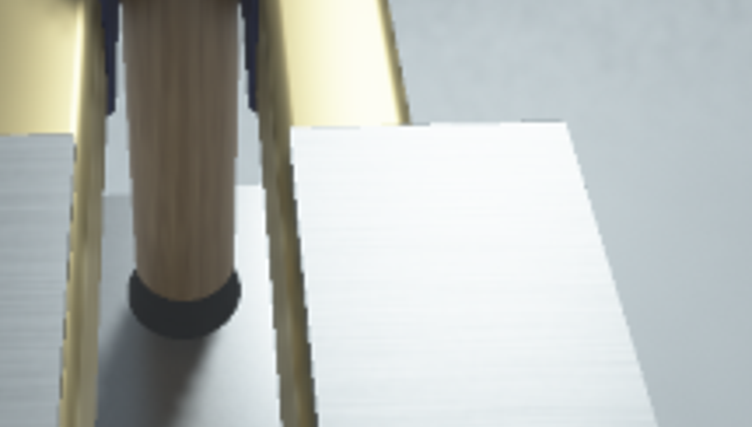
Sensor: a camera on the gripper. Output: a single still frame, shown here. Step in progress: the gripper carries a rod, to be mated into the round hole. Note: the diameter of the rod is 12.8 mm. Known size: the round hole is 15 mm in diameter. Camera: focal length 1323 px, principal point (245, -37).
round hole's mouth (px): (184, 289)
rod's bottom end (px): (185, 258)
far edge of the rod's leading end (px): (184, 218)
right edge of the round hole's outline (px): (241, 287)
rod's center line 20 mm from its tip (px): (183, 157)
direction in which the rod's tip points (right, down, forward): [-0.02, 0.75, 0.66]
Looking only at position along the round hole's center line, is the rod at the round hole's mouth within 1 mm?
no
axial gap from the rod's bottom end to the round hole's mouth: 5.9 mm
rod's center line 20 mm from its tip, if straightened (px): (183, 157)
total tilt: 0°
